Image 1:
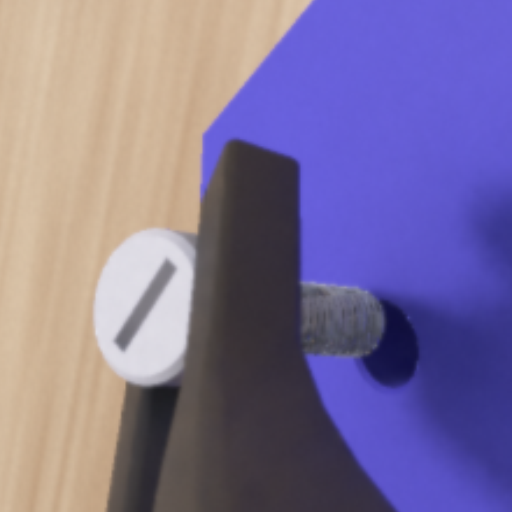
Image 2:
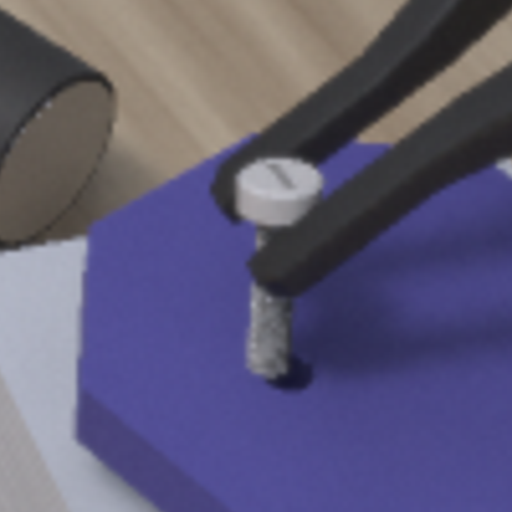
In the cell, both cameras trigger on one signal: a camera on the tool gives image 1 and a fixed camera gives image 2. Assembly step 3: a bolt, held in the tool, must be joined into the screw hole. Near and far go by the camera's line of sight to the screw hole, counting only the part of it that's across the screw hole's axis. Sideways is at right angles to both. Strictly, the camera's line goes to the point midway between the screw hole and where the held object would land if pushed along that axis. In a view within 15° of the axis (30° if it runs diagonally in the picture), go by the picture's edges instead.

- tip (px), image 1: [358, 322]
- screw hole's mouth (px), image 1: [384, 346]
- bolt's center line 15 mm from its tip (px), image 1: [199, 309]
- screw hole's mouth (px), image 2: [288, 371]
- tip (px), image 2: [268, 366]
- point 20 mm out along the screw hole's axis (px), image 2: [321, 209]
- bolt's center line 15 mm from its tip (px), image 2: [278, 219]
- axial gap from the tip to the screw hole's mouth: 0.6 mm
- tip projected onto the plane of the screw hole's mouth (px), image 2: [267, 371]
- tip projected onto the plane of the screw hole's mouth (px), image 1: [365, 320]
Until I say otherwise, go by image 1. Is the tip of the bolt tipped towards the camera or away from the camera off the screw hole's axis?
away
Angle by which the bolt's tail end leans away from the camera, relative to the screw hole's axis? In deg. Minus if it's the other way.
-12
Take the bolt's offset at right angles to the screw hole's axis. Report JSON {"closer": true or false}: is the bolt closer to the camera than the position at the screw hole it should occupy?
{"closer": false}
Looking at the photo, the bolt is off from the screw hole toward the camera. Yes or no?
No
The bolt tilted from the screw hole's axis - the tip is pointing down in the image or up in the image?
down
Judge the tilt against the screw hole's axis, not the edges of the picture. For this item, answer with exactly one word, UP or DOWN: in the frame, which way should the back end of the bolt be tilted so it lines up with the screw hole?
DOWN
